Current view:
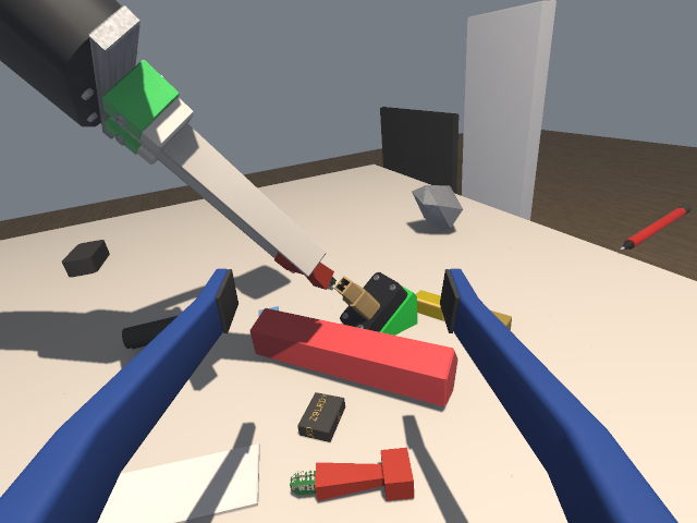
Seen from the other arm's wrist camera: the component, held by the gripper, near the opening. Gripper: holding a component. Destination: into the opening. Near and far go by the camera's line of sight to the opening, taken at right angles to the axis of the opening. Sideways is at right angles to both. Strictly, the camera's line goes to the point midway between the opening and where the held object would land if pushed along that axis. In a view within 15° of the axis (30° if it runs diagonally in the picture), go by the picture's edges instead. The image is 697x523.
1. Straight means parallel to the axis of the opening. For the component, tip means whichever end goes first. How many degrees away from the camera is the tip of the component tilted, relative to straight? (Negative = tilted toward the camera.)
19°
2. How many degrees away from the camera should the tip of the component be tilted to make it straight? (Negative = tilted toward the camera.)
-19°
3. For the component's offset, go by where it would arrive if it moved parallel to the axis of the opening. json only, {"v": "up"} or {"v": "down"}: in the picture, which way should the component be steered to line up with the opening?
{"v": "up"}
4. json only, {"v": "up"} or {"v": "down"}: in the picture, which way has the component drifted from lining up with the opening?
{"v": "down"}
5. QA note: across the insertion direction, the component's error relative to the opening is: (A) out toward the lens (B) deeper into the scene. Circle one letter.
A
